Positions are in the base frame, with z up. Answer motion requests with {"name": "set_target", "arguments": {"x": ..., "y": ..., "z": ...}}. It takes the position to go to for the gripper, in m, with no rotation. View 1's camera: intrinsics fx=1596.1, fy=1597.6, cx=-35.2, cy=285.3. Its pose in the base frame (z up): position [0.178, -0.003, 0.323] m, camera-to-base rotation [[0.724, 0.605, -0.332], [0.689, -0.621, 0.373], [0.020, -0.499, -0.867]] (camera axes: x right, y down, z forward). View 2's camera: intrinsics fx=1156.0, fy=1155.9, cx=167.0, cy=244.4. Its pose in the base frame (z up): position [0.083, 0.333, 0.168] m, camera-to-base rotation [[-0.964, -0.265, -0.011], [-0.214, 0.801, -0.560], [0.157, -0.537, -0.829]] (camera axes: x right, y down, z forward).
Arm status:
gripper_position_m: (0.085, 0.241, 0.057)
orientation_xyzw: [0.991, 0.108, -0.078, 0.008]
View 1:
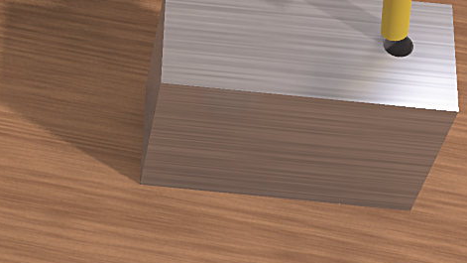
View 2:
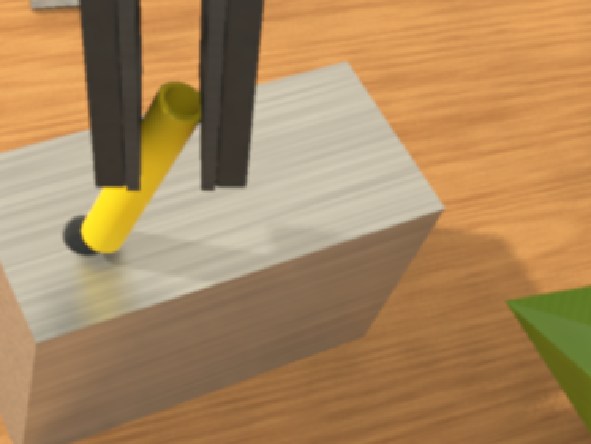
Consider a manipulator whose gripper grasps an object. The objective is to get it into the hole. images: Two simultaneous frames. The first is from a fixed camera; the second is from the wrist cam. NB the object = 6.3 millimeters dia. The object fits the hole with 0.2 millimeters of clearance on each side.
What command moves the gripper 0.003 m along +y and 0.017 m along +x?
{"name": "set_target", "arguments": {"x": 0.102, "y": 0.244, "z": 0.057}}
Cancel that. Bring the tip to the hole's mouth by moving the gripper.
{"name": "set_target", "arguments": {"x": 0.087, "y": 0.240, "z": 0.054}}
